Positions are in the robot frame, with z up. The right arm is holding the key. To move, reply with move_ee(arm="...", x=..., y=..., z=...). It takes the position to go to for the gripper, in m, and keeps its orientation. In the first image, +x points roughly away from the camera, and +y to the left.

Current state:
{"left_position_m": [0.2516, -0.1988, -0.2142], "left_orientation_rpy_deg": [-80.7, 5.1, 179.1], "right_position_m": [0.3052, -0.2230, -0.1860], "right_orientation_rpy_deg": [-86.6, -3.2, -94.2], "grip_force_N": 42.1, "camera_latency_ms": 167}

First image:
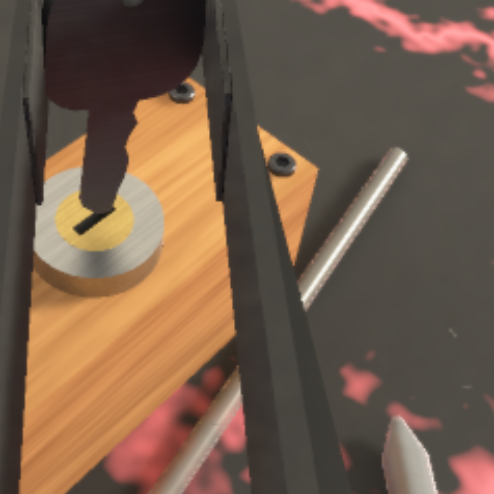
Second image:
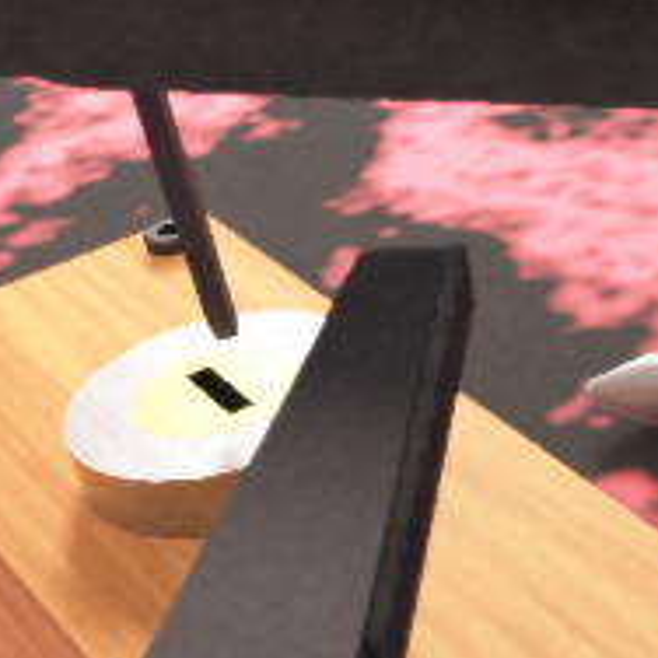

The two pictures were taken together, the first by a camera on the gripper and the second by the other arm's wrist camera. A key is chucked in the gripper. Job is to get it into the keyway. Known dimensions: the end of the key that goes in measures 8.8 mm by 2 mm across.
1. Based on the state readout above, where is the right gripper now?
[0.3052, -0.2230, -0.1860]

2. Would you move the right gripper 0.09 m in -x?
move_ee(arm="right", x=0.2152, y=-0.2230, z=-0.1860)
